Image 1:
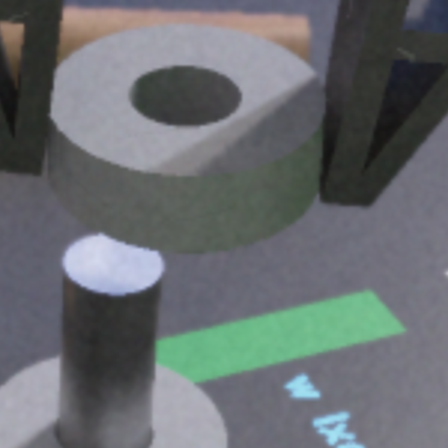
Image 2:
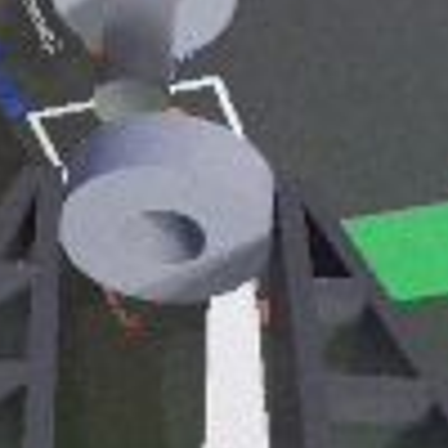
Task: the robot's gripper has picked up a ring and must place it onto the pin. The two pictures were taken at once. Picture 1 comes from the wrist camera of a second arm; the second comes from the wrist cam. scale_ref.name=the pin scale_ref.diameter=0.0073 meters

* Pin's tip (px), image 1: x=113, y=263
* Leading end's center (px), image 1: x=182, y=173
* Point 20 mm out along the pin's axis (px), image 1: x=126, y=31
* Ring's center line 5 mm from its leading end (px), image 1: x=184, y=115
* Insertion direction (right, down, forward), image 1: [0.02, 0.84, 0.54]
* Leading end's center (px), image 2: x=171, y=182
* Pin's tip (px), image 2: x=130, y=105
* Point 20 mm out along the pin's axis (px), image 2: x=113, y=267
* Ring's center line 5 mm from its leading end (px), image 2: x=165, y=223
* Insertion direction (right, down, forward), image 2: [0.10, -0.72, 0.69]
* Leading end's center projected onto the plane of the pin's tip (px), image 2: x=177, y=115
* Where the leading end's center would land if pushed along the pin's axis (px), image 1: x=174, y=271

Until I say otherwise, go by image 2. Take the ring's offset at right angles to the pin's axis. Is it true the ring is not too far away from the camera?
No

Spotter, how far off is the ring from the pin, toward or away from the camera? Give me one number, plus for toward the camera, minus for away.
-0.7 mm

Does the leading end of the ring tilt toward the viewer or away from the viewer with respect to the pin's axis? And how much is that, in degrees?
1° toward
